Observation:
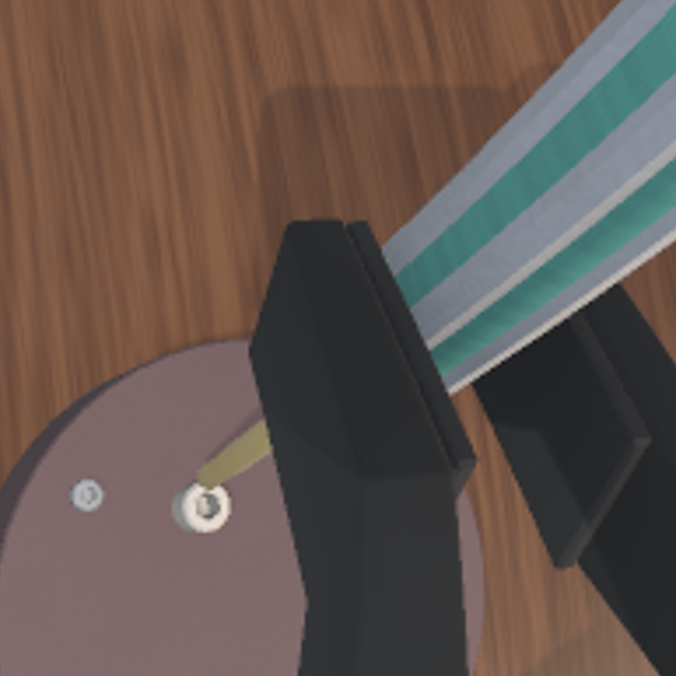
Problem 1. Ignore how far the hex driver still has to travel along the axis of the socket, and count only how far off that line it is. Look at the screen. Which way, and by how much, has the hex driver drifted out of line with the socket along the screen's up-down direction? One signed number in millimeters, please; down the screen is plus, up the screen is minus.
-3.6 mm
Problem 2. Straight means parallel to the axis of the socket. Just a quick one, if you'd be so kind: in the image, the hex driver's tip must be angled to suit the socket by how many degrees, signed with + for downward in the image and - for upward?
-9°
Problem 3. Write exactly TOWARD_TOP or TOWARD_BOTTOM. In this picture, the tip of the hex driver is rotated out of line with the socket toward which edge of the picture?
TOWARD_BOTTOM
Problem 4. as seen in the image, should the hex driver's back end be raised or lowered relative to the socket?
it should be lowered.
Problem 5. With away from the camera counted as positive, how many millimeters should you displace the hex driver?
2.3 mm
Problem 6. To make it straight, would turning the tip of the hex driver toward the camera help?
Yes
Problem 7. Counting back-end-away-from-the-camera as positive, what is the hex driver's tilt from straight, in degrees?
-3 degrees
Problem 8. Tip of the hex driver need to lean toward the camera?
Yes
